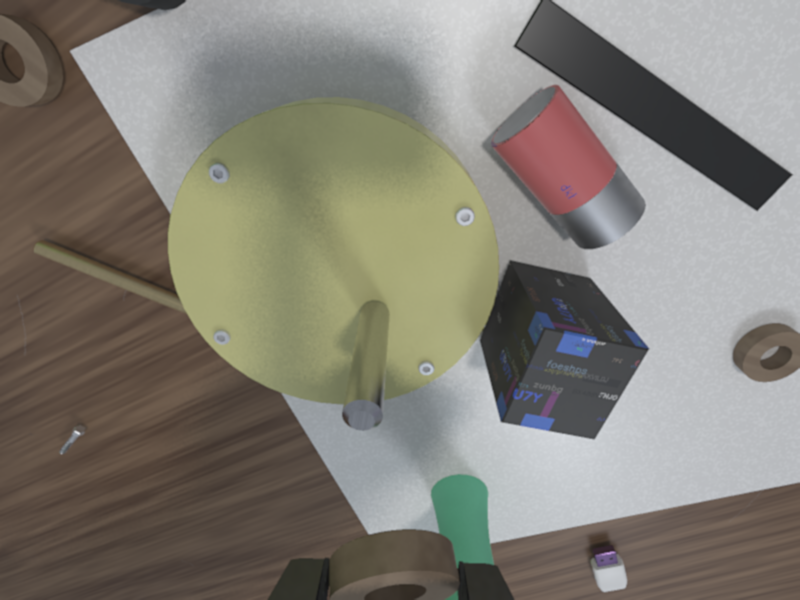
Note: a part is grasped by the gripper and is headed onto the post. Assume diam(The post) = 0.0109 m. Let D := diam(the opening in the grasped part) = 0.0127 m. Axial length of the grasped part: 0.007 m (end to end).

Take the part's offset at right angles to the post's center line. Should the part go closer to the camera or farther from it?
Closer
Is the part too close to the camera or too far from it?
Too far
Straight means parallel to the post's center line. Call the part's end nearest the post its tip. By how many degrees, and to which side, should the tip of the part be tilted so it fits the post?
8° to the right
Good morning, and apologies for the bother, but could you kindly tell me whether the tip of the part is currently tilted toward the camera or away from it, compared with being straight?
Toward
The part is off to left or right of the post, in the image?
Right
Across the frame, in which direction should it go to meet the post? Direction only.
left
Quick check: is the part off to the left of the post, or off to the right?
It's off to the right.
